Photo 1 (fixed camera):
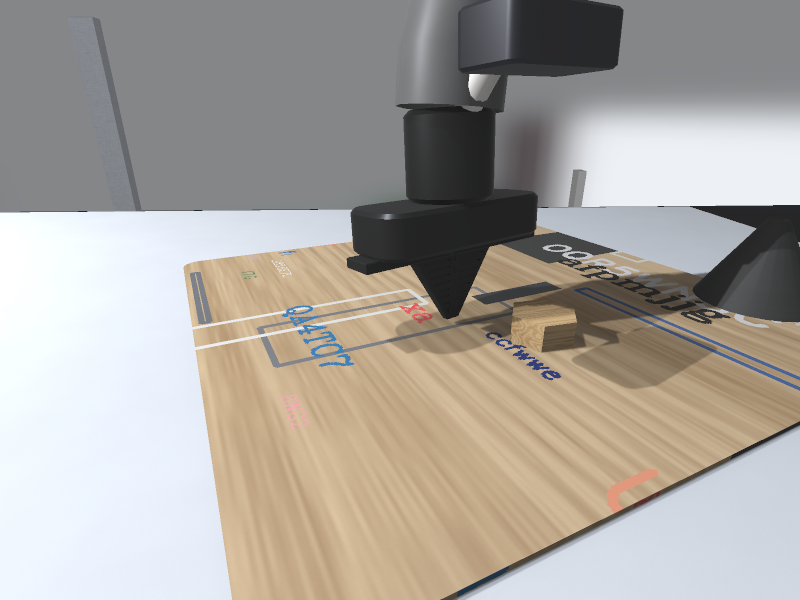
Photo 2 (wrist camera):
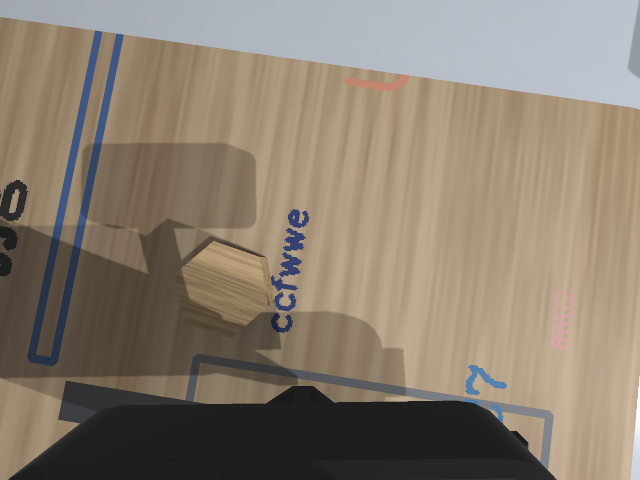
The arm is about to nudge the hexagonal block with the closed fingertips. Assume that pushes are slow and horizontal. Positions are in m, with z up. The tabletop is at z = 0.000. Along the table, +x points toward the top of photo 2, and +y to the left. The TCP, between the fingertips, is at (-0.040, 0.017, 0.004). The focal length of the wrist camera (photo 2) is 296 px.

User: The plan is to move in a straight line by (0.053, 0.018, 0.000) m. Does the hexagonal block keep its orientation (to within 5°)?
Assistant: No

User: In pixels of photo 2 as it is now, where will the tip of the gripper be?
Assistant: (264, 270)

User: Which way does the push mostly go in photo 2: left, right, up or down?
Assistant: up

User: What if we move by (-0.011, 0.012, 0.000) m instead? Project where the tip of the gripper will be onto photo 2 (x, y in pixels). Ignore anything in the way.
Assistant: (275, 415)

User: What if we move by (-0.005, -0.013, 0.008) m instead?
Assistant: (332, 411)

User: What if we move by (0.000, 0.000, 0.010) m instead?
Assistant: (300, 401)

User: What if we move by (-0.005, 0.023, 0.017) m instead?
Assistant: (241, 423)

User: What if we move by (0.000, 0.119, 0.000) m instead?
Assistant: (36, 389)
